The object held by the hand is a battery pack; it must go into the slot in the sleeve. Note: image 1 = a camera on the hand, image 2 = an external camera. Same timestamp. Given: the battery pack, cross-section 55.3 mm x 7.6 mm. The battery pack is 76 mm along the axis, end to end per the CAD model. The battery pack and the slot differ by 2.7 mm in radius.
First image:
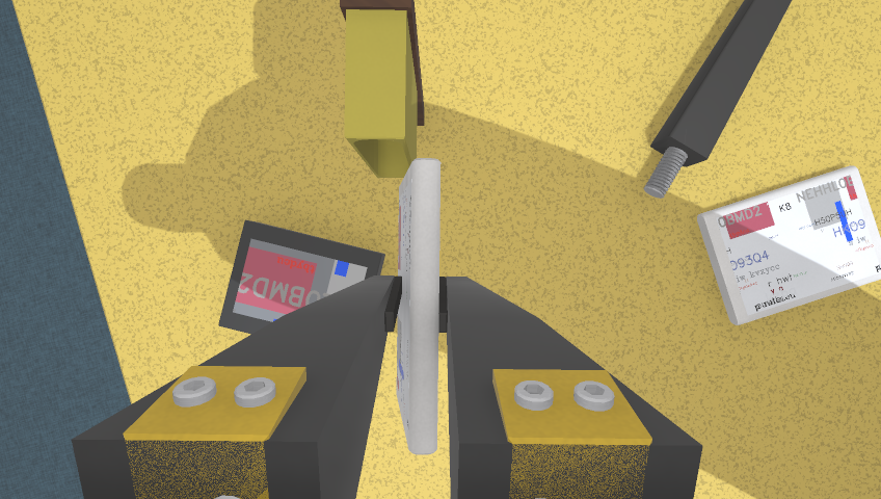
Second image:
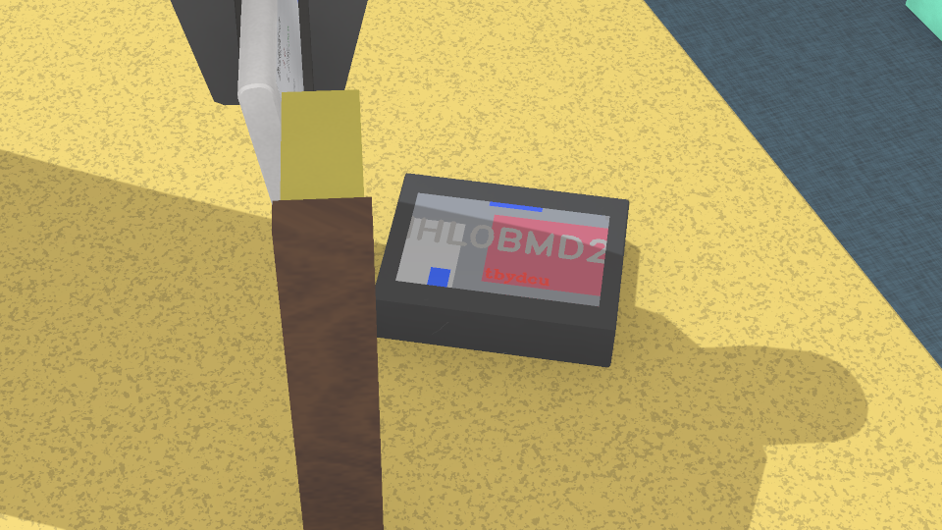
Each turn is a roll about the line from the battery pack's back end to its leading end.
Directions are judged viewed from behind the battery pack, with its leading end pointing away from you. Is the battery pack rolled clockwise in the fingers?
Yes

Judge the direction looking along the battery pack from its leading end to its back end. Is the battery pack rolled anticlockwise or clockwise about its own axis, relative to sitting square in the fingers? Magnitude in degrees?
Anticlockwise, 9°

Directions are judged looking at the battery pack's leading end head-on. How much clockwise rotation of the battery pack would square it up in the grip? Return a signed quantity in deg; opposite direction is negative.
9

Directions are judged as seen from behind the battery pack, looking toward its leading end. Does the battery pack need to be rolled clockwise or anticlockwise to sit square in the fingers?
Anticlockwise
